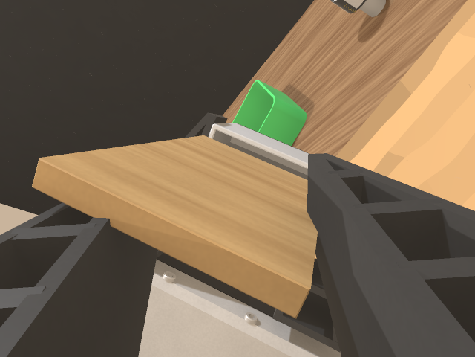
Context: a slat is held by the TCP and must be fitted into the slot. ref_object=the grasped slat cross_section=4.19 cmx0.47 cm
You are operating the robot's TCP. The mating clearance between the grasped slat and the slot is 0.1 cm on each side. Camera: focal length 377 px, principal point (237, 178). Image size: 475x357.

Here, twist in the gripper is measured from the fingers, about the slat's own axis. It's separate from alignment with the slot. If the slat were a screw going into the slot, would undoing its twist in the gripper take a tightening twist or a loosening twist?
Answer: It would take a loosening twist of 26 degrees.
